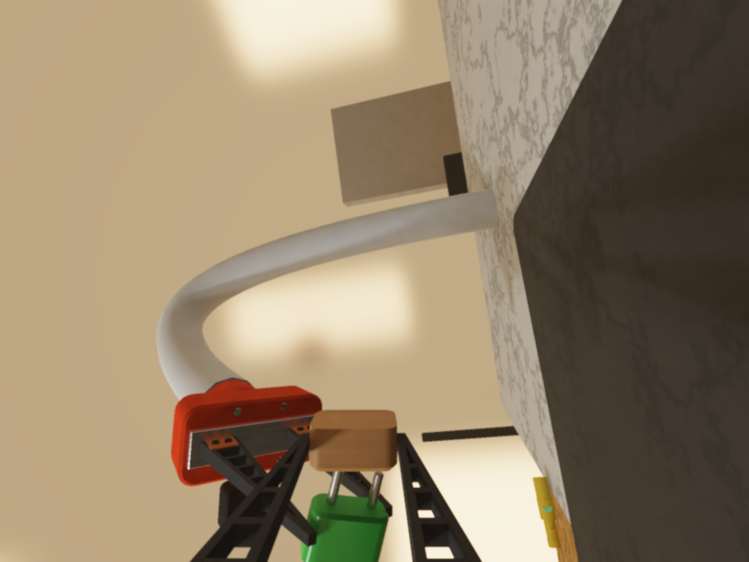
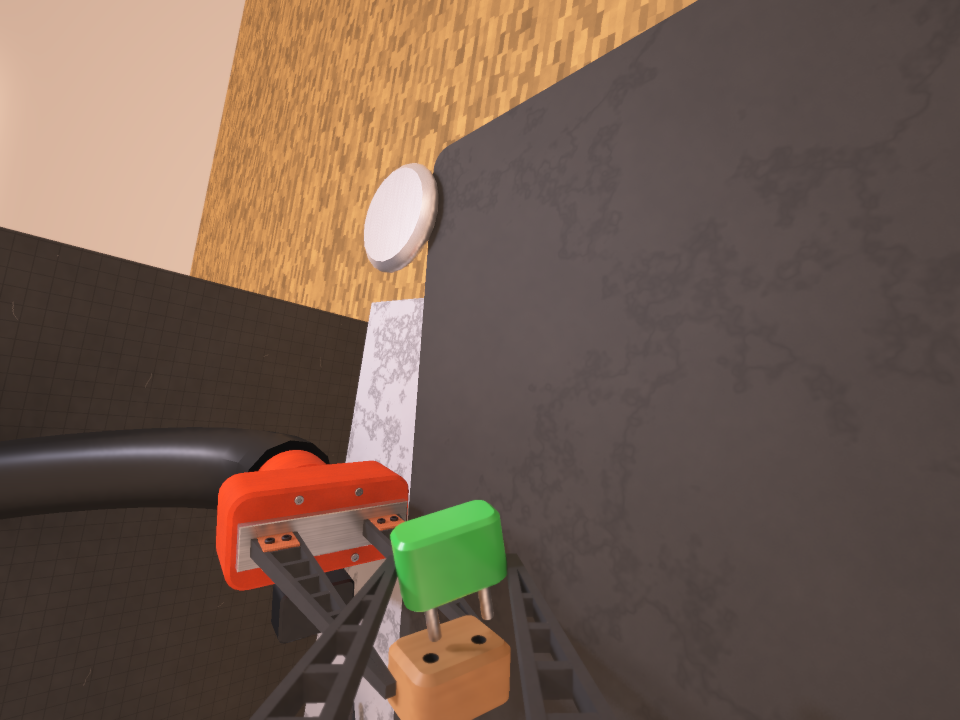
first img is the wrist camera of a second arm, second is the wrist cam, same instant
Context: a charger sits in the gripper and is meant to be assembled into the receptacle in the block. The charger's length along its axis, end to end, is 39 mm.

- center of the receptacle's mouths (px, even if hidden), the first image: (353, 456)
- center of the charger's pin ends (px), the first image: (359, 470)
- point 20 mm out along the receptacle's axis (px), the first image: (353, 501)
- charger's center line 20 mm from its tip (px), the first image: (349, 514)
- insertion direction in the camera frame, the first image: [0.00, -1.00, 0.06]
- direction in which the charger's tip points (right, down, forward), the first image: [0.24, -0.97, 0.03]
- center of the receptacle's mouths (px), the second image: (455, 648)
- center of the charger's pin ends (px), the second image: (462, 627)
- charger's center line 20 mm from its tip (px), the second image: (453, 573)
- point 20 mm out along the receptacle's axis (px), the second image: (457, 588)
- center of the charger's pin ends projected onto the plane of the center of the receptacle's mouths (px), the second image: (461, 644)
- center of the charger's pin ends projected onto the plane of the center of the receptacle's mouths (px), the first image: (359, 456)
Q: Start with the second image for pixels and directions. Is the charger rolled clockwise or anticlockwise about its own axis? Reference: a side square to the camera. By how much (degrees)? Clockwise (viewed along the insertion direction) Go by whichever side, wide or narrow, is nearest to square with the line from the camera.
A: anticlockwise, 13 degrees
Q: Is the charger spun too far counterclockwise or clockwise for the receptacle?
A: Clockwise
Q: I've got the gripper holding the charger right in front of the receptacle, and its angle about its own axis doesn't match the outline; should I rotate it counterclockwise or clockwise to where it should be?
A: Rotate it 14° counterclockwise.
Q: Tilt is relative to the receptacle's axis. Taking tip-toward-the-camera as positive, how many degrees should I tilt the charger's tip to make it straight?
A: 10 degrees
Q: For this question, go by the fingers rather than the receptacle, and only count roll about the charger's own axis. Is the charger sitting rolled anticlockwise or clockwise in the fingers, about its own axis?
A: anticlockwise
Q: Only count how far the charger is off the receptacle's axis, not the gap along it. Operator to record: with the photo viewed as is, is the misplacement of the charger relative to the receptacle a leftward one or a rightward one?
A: Rightward
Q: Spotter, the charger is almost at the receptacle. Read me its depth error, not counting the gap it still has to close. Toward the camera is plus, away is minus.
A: -2 mm
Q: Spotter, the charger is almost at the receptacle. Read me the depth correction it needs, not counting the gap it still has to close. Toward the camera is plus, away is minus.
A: +2 mm
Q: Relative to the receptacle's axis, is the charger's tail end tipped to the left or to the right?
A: left
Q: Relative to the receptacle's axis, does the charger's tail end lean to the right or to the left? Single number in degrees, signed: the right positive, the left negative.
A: -10
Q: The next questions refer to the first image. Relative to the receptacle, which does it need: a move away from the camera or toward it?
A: away
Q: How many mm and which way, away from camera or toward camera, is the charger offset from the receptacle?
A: 1 mm toward the camera.
